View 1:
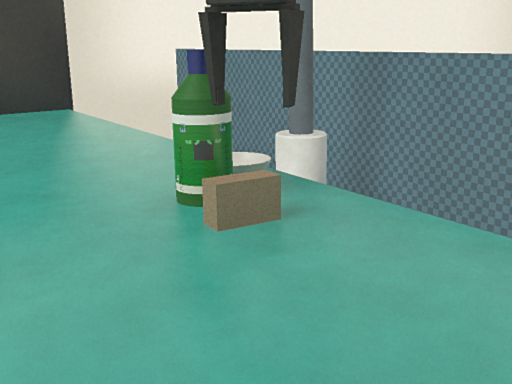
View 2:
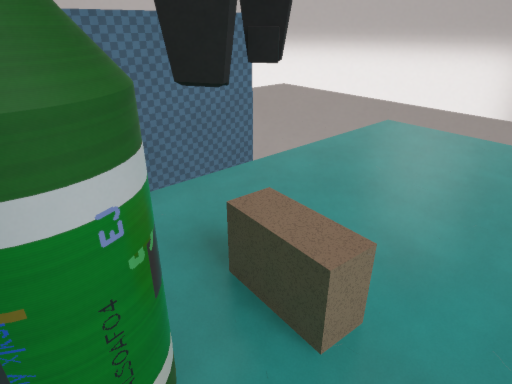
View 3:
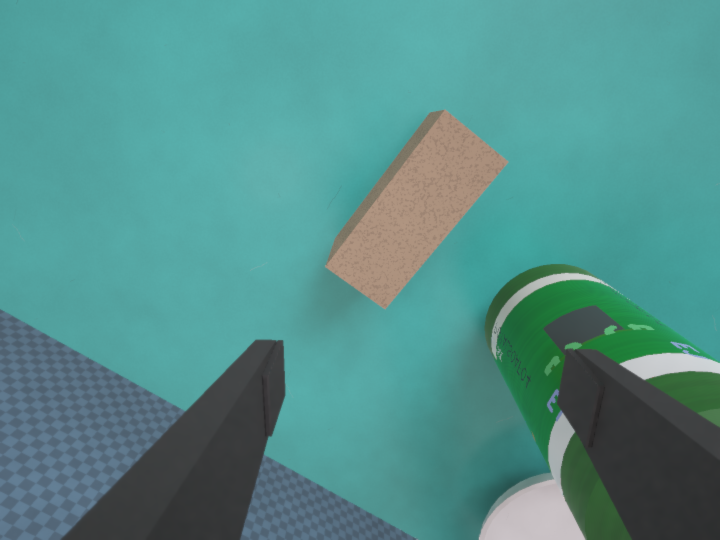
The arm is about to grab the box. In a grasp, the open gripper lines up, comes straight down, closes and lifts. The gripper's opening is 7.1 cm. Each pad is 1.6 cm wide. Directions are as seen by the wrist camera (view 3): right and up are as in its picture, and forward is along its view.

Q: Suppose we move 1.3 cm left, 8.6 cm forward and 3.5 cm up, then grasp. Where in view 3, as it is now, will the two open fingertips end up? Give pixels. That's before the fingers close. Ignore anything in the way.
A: (286, 248) and (445, 252)

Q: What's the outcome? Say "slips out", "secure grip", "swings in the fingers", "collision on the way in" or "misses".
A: secure grip
